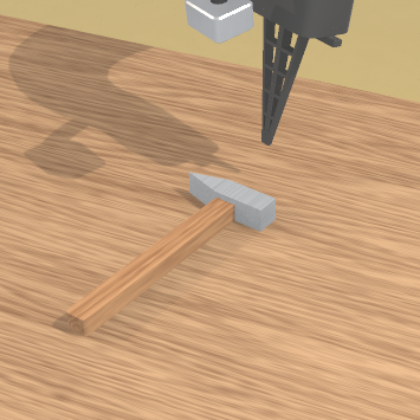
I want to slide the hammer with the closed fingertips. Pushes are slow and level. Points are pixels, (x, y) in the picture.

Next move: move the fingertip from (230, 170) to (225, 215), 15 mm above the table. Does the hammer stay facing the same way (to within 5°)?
Yes.
